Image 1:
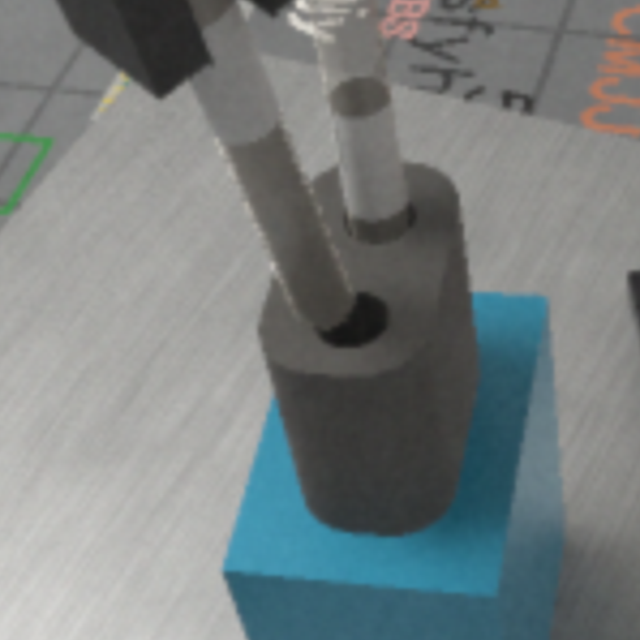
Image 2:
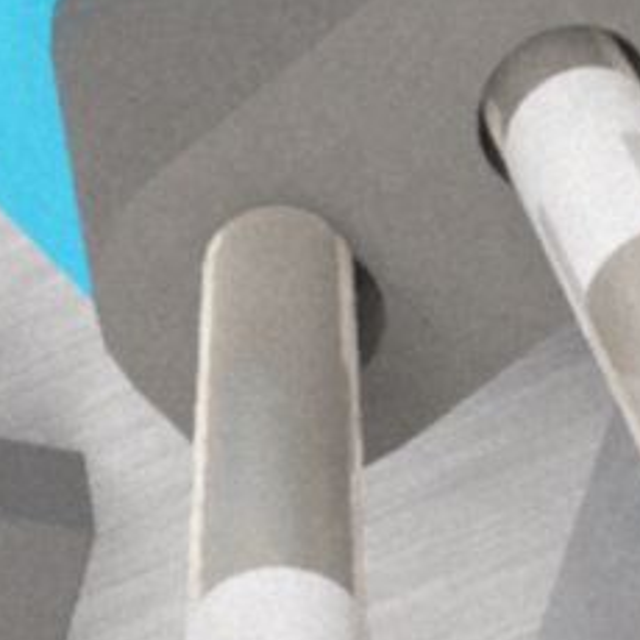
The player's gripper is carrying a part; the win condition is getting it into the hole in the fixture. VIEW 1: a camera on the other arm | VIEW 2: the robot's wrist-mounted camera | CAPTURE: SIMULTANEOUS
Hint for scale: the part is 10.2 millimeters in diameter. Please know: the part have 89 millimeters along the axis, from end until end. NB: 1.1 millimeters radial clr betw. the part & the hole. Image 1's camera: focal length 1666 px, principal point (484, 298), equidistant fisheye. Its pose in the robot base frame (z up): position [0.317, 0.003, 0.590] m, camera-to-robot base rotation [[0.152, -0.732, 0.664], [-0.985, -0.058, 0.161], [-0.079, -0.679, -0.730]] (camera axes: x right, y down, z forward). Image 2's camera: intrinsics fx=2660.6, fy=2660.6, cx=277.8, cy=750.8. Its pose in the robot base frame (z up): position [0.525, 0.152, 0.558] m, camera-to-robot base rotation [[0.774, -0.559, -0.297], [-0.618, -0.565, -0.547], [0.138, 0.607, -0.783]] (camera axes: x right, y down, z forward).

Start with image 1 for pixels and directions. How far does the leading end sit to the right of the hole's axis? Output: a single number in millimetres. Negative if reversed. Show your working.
Leading end at (324, 306), hole at (351, 319)
Gap along the axis ≈ 0.8 mm
Pushed straight in, it lands at (325, 309)
Its miss has a component of 23.3 px to the left
Scale that way ≈ 6.21 px/mm
Offset = 23.3 / 6.21 = 3.8 mm
Answer: -3.8
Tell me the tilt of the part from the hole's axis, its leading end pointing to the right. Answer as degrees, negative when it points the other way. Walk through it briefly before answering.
Leading end at (324, 306)
50 mm back along its center line: (234, 91)
If it were straight, that would be at (273, 65)
The difference has a component of 42.9 px to the left
At about 7.14 px/mm, that's 42.9 / 7.14 = 6.0 mm
Its back end leans asin(6.0 / 50) = 7° that way, so its leading end points to the right
Answer: 7
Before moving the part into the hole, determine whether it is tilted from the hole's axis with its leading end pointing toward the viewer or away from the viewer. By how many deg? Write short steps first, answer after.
Leading end at (324, 306)
50 mm back along its center line: (234, 91)
If it were straight, that would be at (273, 65)
The difference has a component of 14.7 px toward the viewer
At about 4.4 px/mm, that's 14.7 / 4.4 = 3.3 mm
Its back end leans asin(3.3 / 50) = 4° that way, so its leading end points away from the viewer
Answer: Away, 4°
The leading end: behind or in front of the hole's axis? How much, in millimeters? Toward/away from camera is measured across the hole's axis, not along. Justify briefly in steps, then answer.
Image 1: leading end at (324, 306), hole at (351, 319)
Image 2: leading end at (278, 267), hole at (298, 323)
Let g be the gap along the axis, d the offset away from image 1's camera, and s the offset to the right in image 1
s ≈ -3.7 mm
In image 1 it looks 3.0 mm out along the axis: 0.68 g + 0.73 d + 0.01 s = 3.0
In image 2 it looks -4.0 mm out along the axis: 0.5 g - 0.61 d + 0.62 s = -4.0
Solving: g = 0.8 mm, d = 3.4 mm
Answer: Behind, 3.4 mm
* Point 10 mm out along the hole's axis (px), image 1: (342, 276)
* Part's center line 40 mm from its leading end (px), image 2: (278, 598)
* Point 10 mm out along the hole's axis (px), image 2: (319, 395)
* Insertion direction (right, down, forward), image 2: [-0.14, -0.61, 0.78]
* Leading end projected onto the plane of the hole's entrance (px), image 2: (276, 262)
